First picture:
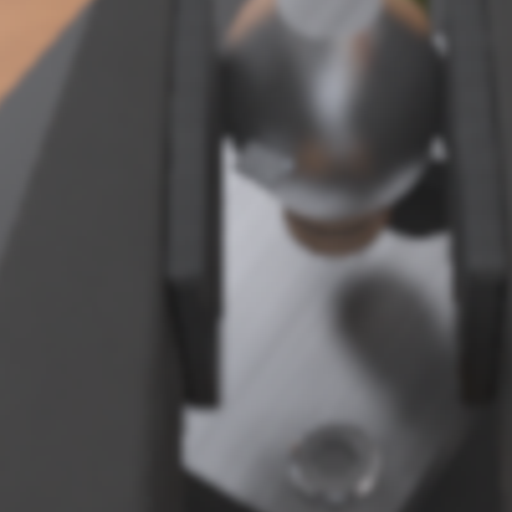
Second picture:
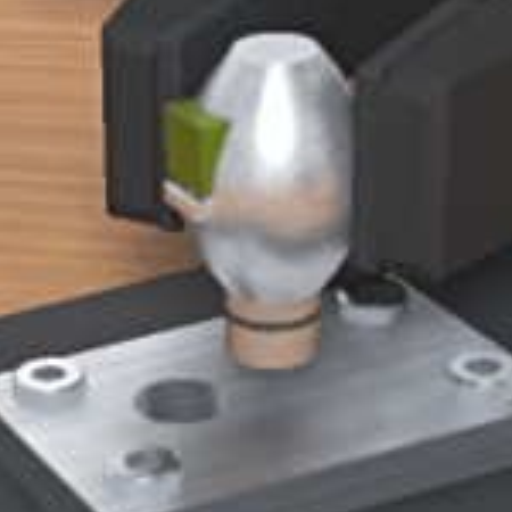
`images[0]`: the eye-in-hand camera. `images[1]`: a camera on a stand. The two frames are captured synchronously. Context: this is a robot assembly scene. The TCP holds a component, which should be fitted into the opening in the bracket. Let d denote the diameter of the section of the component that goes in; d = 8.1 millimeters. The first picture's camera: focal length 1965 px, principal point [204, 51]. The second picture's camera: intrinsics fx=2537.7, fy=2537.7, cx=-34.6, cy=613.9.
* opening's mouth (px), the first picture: [416, 195]
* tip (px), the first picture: [335, 215]
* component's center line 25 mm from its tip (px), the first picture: [329, 12]
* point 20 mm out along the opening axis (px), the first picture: [422, 42]
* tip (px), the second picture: [272, 348]
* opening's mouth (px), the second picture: [180, 401]
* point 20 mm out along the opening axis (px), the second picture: [177, 184]
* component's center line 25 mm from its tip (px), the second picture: [274, 67]
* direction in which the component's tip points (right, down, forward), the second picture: [0.06, 0.84, 0.54]
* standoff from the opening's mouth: 4.4 mm
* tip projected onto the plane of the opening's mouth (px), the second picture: [272, 394]
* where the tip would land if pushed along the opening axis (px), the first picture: [335, 246]
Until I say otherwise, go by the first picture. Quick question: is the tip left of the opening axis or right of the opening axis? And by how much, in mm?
left, 6.3 mm
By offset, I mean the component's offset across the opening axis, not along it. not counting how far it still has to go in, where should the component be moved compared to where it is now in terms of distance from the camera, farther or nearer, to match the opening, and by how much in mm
farther, 4.8 mm
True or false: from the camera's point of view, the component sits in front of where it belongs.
True
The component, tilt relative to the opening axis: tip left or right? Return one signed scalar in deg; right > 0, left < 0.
0
